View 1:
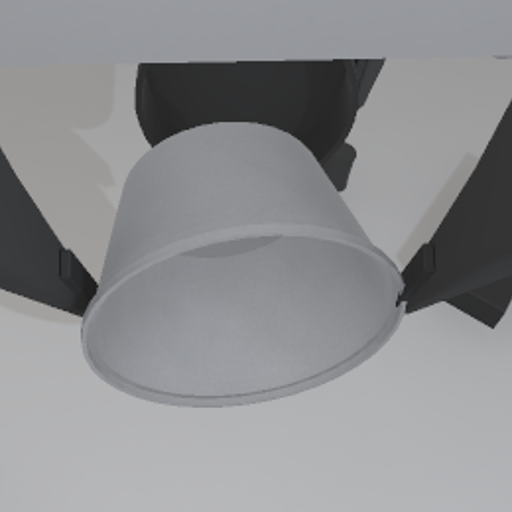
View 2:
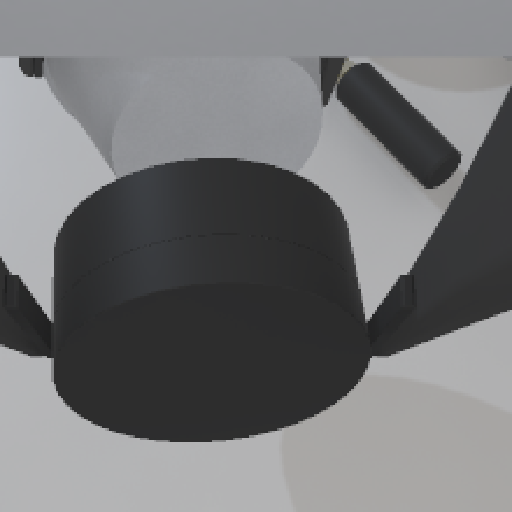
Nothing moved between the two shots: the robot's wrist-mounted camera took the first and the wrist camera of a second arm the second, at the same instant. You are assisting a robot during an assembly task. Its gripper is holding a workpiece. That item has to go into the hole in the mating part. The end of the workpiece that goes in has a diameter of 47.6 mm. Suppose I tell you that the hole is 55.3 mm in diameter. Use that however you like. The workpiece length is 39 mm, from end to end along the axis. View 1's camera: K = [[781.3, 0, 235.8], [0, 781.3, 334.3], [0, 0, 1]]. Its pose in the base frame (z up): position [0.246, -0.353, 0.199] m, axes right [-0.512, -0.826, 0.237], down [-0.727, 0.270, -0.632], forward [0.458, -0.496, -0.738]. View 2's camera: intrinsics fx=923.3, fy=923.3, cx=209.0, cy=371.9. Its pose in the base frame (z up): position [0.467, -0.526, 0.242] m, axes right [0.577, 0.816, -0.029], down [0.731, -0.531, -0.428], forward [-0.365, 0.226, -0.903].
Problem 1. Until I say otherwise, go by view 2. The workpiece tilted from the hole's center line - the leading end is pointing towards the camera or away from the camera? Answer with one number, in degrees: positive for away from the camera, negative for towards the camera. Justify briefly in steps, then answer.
Leading end at (218, 139)
20 mm back along its center line: (198, 81)
If it were straight, that would be at (211, 75)
The difference has a component of 3.8 px away from the camera
At about 3.34 px/mm, that's 3.8 / 3.34 = 1.1 mm
Its tail end leans asin(1.1 / 20) = 3° that way, so its leading end points towards the camera
=> -3
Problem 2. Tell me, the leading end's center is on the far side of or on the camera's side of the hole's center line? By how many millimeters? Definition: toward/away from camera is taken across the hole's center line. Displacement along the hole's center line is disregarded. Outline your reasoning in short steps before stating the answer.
View 2: leading end at (218, 139), hole at (202, 260)
View 1: leading end at (222, 196), hole at (246, 107)
Let g be the gap along the axis, d the offset away from view 2's camera, and s the offset to the right in view 2
s ≈ 6.0 mm
In view 2 it looks 25.8 mm out along the axis: 0.81 g - 0.59 d + 0.01 s = 25.8
In view 1 it looks 20.3 mm out along the axis: 0.61 g + 0.76 d - 0.23 s = 20.3
Solving: g = 33.2 mm, d = 1.9 mm
=> Far side, 1.9 mm
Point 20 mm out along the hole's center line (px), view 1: (247, 158)
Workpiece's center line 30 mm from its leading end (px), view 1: (240, 300)
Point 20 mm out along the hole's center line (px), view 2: (195, 183)
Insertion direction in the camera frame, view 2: [0.08, 0.87, -0.49]
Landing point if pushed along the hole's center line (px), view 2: (232, 263)
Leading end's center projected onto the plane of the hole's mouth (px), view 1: (223, 108)
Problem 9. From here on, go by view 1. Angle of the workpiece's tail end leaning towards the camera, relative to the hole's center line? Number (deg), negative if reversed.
-6
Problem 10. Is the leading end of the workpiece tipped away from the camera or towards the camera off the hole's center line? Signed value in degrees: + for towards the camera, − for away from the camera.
+6
